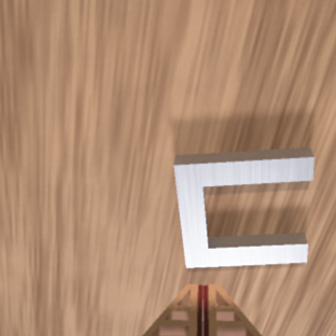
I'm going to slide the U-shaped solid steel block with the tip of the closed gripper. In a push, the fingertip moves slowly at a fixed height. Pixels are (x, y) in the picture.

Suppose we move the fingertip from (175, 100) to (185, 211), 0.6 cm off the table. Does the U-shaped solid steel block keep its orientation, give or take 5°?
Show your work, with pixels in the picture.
In the picture, it goes mostly down.
The center of mass is at (232, 212).
The push's line passes left of the center of mass.
Pushing down, left of the center of mass, turns it counterclockwise.
Answer: No
